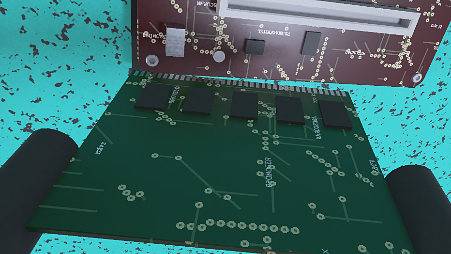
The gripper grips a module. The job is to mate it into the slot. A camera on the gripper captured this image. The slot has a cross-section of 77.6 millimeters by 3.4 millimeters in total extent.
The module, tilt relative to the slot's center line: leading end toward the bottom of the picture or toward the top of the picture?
up

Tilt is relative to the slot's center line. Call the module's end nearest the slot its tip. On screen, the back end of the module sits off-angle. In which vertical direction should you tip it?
Up

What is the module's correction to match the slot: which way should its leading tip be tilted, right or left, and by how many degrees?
Left, 15 degrees

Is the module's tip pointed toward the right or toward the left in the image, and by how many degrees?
Toward the right, 15°

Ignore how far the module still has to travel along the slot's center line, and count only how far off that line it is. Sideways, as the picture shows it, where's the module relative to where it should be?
Too far left

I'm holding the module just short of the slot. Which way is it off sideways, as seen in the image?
Left.

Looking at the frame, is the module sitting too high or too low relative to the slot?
Too low

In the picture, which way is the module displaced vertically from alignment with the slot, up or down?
Down

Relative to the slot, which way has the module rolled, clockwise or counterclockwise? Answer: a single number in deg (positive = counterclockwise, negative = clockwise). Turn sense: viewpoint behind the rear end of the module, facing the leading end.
4

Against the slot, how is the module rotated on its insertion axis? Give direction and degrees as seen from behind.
Anticlockwise 4°
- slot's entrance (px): x=326, y=14
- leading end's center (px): x=240, y=82
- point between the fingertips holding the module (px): x=231, y=170
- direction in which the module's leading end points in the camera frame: [0.05, -0.60, 0.80]
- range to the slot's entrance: 14.4 cm
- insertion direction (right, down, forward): [-0.21, -0.54, 0.81]
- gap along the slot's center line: 1.75 cm
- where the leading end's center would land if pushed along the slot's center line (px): x=231, y=64
